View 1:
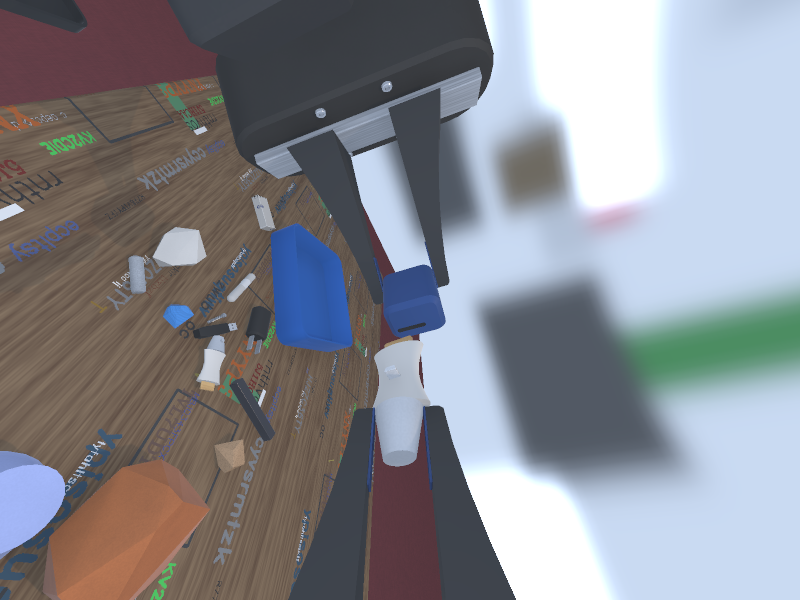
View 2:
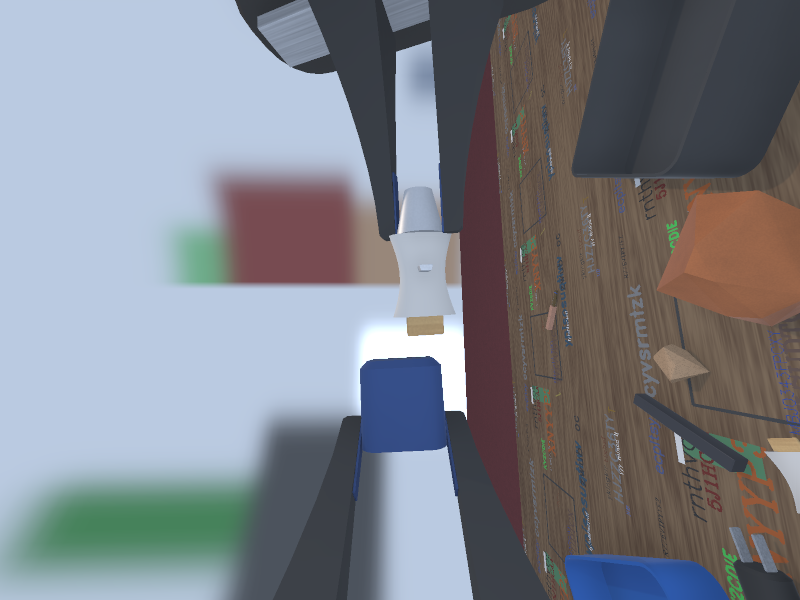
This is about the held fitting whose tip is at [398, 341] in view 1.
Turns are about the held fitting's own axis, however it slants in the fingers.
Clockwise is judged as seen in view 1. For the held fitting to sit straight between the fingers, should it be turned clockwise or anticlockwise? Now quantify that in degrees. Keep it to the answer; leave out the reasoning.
21° clockwise
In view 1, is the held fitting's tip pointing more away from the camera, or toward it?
away
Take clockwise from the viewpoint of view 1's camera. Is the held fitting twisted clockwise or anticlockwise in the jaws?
anticlockwise
